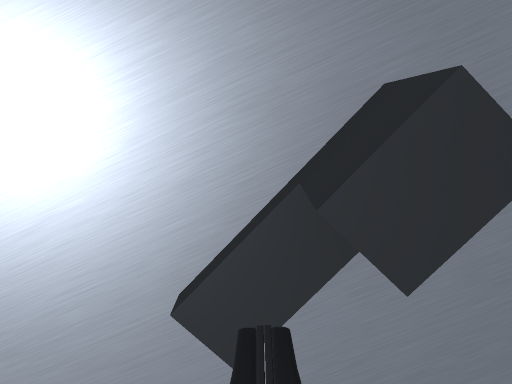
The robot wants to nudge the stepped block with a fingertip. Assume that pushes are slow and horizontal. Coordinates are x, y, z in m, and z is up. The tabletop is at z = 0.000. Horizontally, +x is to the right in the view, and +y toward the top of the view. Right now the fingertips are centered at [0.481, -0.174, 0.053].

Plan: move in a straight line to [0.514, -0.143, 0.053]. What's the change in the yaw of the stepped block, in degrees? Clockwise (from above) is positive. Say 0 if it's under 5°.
0

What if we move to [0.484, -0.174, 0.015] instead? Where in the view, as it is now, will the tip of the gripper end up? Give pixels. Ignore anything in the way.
[271, 280]

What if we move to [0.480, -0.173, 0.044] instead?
[258, 318]
